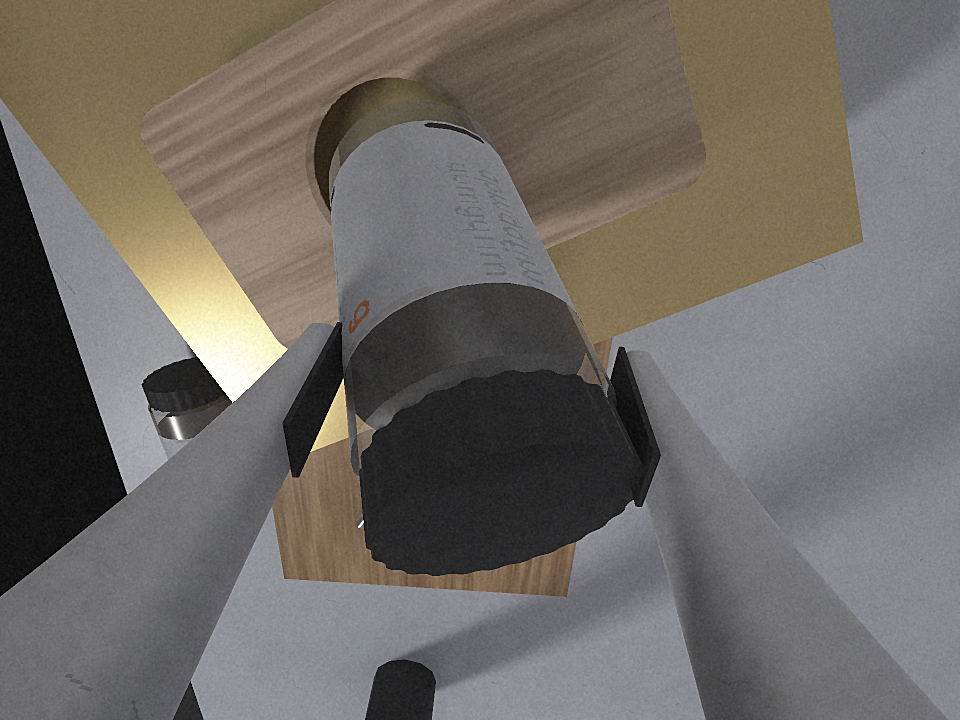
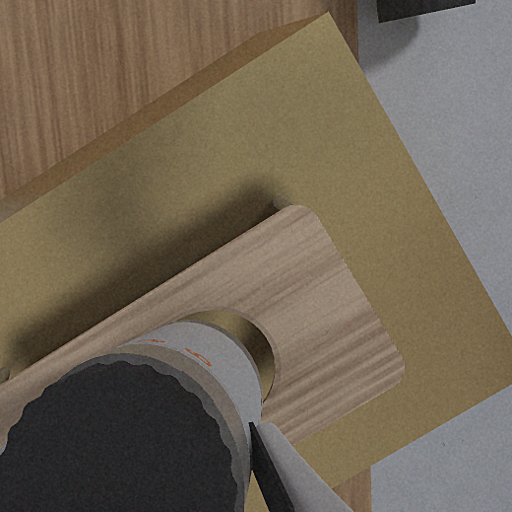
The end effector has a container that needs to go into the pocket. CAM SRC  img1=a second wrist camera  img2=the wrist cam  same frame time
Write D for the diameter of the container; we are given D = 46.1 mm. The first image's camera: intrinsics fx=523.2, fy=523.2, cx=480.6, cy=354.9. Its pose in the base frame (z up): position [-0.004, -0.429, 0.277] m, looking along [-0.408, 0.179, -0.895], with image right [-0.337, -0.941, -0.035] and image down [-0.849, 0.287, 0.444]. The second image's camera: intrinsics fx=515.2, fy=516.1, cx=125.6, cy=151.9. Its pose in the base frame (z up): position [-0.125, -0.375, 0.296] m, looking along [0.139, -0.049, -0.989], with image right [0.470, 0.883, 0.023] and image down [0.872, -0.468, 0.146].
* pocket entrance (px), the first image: (396, 172)
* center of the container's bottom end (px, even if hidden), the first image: (416, 183)
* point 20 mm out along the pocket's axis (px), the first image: (381, 182)
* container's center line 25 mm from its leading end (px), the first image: (432, 239)
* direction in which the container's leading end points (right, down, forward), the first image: [-0.23, -0.75, 0.63]
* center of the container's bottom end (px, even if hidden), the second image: (195, 387)
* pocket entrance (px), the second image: (211, 372)
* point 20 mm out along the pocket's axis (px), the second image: (222, 407)
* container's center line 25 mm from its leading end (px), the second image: (181, 405)
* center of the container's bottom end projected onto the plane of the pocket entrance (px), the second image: (191, 371)
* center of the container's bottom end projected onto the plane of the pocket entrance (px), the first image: (421, 178)

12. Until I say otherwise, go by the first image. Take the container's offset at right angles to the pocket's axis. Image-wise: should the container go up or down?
Up

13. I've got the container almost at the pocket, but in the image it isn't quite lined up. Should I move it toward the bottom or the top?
top

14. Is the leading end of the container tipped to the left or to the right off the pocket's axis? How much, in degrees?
14.9° left

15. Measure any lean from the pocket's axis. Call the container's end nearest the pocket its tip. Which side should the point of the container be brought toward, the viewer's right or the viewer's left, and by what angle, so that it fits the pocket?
The viewer's right, 14.9°

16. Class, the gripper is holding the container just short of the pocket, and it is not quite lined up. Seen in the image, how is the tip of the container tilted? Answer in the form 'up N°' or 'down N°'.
up 22.9°

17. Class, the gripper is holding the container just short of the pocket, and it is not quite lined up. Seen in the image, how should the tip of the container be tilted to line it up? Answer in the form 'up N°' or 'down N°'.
down 22.9°

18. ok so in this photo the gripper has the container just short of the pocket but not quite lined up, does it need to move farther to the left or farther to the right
farther to the left

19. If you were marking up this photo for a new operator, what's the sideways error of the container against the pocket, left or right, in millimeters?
Right, 7 mm

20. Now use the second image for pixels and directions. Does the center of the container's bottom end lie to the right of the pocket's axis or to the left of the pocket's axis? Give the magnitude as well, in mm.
7 mm left

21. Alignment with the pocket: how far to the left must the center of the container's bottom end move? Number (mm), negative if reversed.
-7
